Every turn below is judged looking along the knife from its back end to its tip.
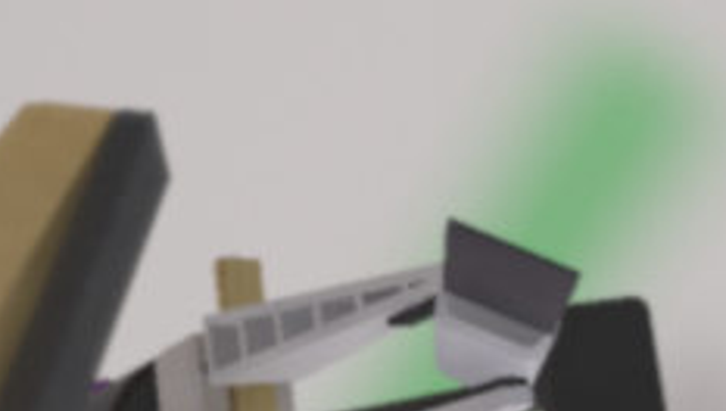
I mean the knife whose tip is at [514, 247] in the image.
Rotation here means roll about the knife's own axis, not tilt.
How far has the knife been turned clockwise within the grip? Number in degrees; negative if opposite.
-31
